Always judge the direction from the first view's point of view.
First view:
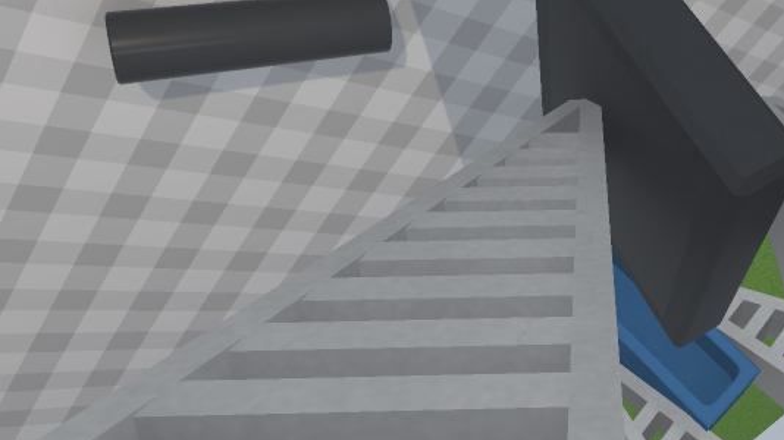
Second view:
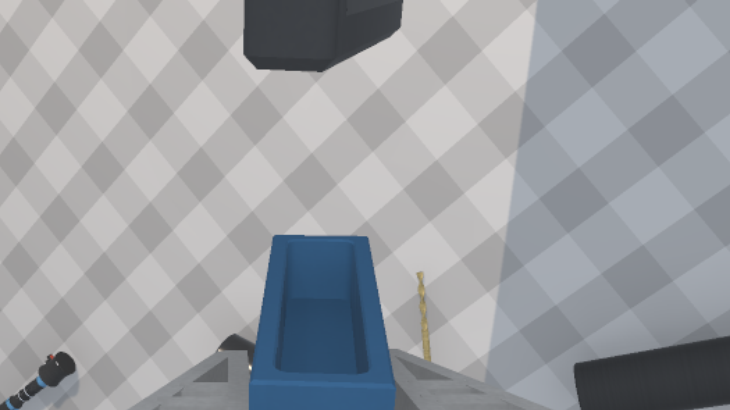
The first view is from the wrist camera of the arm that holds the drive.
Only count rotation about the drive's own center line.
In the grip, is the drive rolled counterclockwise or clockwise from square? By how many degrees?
counterclockwise, 30 degrees
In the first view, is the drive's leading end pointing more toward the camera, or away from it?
away
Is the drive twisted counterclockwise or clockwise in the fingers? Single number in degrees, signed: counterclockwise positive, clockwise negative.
+30
